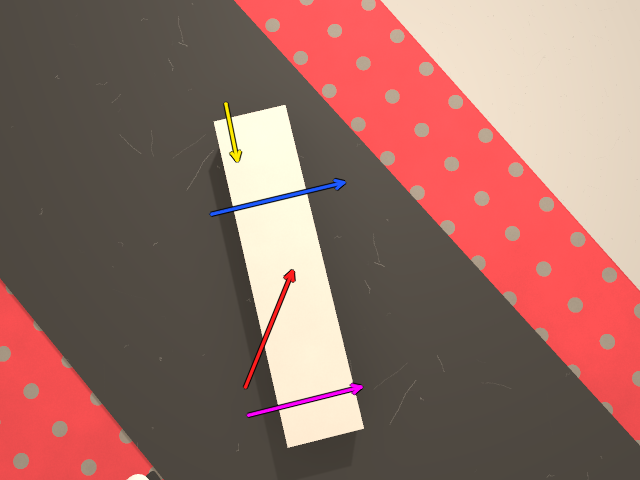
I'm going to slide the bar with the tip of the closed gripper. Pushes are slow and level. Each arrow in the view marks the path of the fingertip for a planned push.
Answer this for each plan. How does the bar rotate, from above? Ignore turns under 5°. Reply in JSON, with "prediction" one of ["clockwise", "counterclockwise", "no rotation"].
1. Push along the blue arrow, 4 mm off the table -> {"prediction": "clockwise"}
